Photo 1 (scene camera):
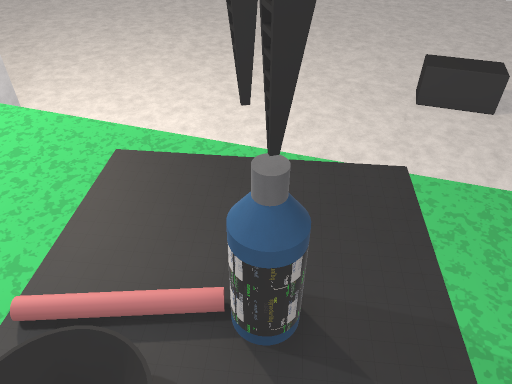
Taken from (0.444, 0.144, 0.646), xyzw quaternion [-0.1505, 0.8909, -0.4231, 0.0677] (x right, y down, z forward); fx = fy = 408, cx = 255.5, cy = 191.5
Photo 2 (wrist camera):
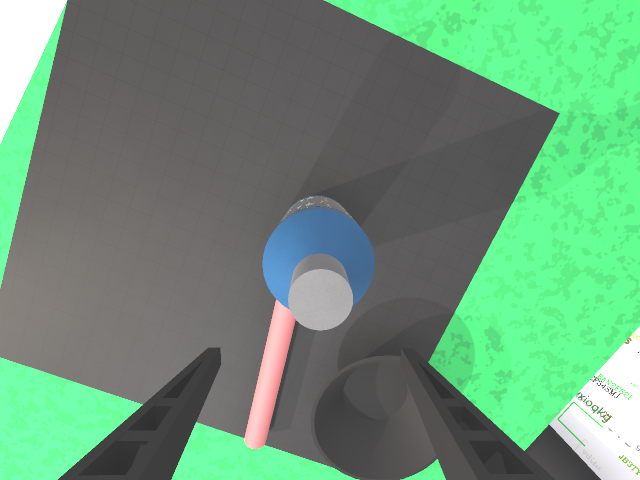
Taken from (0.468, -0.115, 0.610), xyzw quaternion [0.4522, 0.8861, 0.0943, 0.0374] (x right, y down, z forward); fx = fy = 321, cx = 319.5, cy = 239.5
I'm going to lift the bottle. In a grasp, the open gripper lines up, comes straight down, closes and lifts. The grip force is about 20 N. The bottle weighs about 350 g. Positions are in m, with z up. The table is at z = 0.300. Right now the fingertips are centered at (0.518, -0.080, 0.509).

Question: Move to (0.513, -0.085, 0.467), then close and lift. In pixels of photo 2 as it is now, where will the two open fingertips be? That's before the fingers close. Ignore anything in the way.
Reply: (243, 290) and (375, 292)

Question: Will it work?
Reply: Yes.

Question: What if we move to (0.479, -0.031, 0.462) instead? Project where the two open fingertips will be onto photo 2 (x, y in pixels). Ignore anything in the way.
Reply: (376, 295) and (501, 296)

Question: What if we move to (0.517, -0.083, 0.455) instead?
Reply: (246, 291) and (368, 292)

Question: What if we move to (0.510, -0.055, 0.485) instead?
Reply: (298, 338) and (443, 339)
